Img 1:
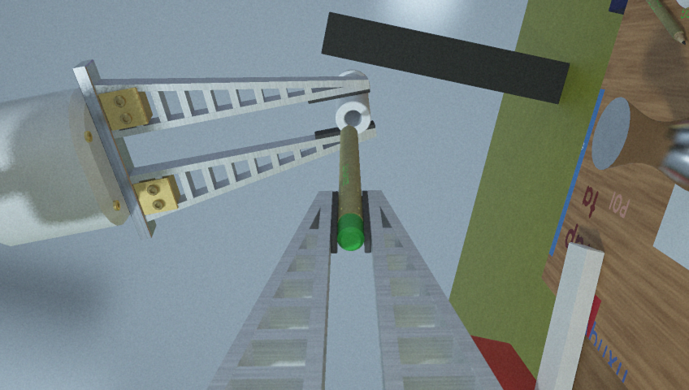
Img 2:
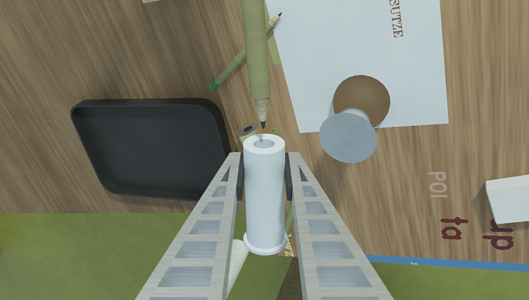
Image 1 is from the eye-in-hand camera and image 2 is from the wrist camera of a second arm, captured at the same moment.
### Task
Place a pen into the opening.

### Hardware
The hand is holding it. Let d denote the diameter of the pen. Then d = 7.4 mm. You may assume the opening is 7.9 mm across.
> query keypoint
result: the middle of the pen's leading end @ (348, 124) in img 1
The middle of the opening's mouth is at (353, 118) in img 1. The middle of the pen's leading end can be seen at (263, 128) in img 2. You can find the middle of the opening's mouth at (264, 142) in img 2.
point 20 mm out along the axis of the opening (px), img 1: (354, 135)
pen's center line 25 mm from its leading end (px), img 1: (349, 143)
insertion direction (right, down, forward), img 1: [0.00, -0.47, 0.88]
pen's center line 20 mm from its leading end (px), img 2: (258, 75)
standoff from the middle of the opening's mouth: 7 mm
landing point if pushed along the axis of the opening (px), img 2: (263, 145)
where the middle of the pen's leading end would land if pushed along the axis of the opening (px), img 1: (348, 119)
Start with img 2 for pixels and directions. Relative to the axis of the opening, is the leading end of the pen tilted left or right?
right
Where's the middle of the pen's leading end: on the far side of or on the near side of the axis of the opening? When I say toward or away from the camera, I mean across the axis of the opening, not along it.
near side
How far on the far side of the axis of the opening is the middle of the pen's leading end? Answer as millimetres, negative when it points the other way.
-2
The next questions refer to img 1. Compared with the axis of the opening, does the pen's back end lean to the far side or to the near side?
near side
